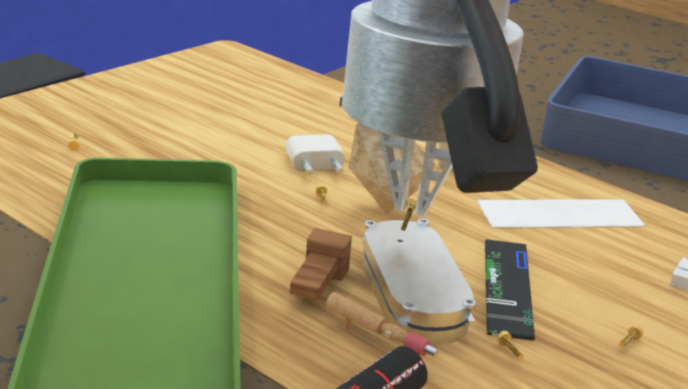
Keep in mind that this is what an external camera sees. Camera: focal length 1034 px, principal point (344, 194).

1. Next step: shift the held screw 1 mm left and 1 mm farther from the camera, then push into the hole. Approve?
No. Swing the held screw's upper end 12.9° left and 2.9° closer to the camera, pivoting on its bottom. Then make that move, and slide it straight in.

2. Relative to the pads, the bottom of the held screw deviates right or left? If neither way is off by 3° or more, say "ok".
left

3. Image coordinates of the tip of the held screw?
(402, 229)

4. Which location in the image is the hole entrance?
(400, 240)

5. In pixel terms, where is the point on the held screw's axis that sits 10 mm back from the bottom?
(409, 213)

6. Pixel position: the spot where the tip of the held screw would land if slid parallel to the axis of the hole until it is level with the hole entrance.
(401, 242)
